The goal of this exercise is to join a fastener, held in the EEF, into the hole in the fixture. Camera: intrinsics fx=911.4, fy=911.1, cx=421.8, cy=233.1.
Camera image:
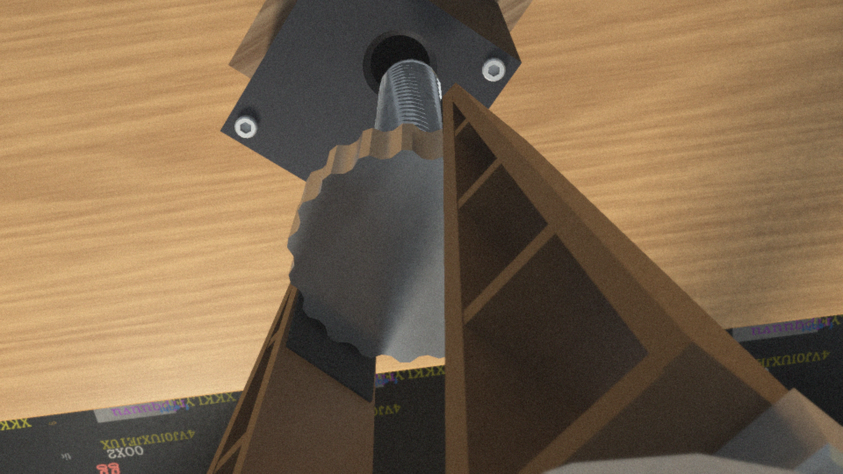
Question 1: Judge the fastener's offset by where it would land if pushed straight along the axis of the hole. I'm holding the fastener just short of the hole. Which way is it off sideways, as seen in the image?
Right.
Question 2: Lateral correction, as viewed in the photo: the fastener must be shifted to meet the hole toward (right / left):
Left
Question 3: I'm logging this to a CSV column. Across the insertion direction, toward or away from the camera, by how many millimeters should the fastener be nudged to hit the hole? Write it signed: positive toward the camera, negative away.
2.4
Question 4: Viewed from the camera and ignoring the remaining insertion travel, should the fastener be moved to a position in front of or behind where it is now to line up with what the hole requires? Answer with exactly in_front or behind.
in_front
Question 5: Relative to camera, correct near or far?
Near
